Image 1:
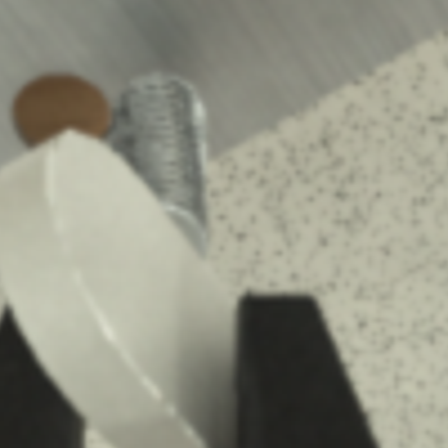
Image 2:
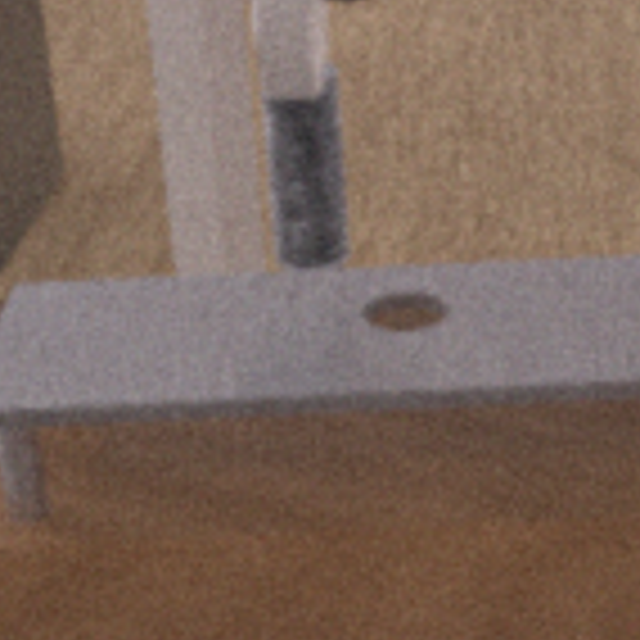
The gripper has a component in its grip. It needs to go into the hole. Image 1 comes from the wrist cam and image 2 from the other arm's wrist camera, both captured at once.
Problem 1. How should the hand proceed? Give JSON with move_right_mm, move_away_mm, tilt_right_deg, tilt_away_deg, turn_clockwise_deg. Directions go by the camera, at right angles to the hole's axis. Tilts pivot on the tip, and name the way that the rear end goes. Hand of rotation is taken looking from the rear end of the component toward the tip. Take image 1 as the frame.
{"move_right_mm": -10.3, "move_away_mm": 5.6, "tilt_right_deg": 0, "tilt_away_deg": 0, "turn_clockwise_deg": 0}
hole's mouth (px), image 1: [61, 117]
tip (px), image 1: [158, 113]
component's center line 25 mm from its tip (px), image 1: [155, 250]
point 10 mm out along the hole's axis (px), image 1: [55, 165]
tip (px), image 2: [312, 258]
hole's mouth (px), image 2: [406, 311]
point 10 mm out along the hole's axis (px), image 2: [402, 239]
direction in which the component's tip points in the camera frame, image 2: [0.04, 0.93, 0.37]
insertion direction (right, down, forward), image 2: [0.04, 0.93, 0.37]
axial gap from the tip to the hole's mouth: 7.0 mm
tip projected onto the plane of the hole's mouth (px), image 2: [316, 307]
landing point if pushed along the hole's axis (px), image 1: [159, 81]
